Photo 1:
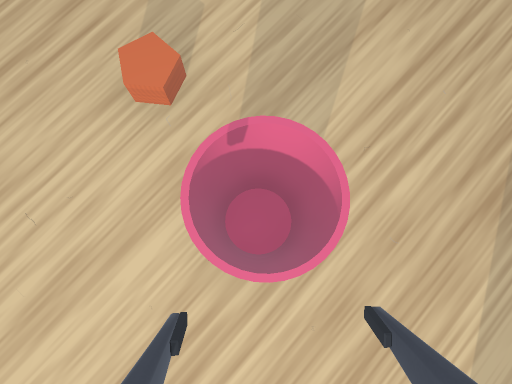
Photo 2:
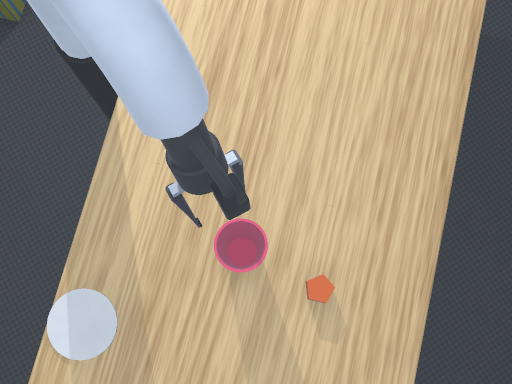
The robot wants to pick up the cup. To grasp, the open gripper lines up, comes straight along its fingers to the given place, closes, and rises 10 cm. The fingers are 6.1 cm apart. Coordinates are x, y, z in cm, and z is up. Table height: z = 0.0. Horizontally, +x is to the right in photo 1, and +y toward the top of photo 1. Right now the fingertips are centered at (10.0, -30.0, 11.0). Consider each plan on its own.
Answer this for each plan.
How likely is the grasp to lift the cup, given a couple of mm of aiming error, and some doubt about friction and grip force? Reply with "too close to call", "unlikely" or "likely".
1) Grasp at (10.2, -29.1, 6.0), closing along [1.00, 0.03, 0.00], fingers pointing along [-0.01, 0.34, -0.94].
unlikely
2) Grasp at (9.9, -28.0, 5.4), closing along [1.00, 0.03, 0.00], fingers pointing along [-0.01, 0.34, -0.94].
unlikely
